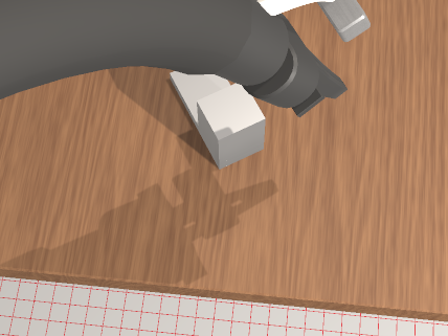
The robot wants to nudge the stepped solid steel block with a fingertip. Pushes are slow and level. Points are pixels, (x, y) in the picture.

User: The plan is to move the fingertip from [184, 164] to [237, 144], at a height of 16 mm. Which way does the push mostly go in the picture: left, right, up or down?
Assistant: right

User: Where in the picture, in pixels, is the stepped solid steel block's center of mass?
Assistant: [225, 117]

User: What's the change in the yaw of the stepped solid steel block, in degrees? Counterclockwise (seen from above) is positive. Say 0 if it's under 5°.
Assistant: 25
